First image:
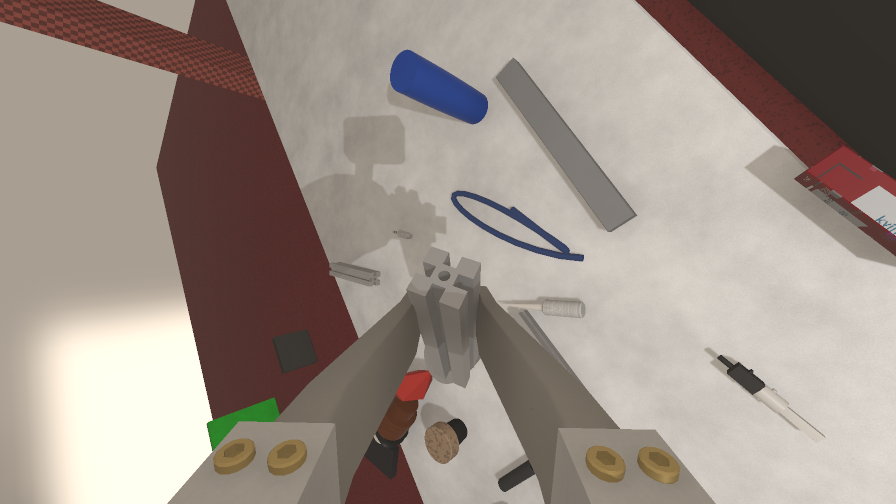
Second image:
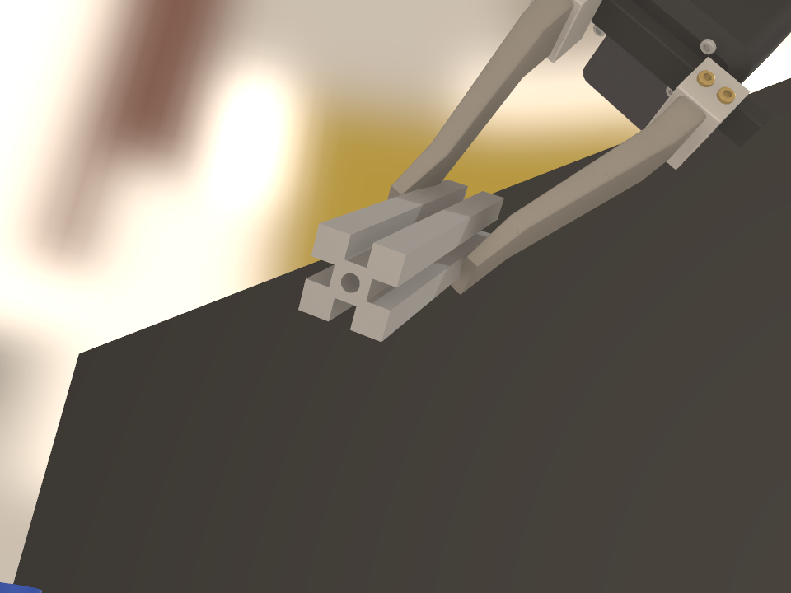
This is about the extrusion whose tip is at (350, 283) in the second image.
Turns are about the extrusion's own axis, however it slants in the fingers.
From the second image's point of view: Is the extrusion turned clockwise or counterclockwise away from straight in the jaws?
Counterclockwise
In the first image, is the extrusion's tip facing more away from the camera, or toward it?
Away
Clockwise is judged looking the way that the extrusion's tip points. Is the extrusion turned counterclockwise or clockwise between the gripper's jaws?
Clockwise
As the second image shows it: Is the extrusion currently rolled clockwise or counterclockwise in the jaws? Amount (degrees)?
Counterclockwise, 23°
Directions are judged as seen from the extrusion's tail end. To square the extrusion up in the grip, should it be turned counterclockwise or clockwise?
Counterclockwise
